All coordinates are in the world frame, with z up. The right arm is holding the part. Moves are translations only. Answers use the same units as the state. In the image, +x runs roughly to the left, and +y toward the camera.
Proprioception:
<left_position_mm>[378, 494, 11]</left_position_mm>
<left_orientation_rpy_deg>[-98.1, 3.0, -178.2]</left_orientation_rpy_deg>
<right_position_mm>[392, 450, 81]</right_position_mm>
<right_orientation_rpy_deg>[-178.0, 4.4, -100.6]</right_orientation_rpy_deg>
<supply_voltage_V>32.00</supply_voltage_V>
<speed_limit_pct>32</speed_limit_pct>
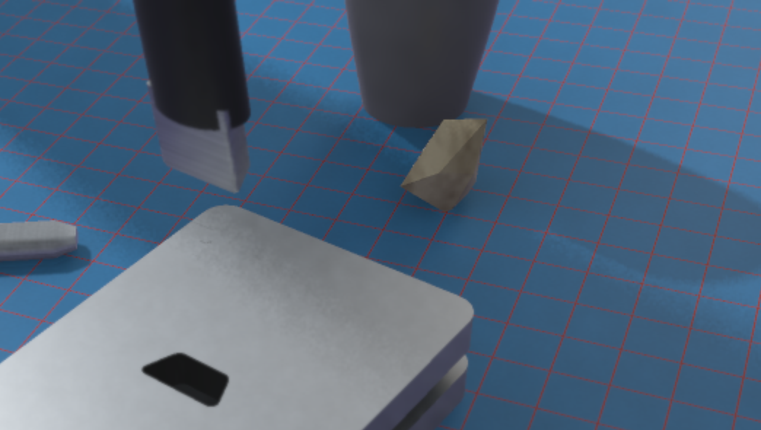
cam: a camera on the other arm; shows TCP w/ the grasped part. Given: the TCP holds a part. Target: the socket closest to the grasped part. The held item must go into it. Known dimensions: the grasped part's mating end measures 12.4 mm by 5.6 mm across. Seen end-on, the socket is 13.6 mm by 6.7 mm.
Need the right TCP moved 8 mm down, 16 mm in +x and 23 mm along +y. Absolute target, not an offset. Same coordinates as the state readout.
[408, 473, 73]
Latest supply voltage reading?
32.00 V
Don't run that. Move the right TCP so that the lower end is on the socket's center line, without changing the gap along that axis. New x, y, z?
[396, 456, 81]
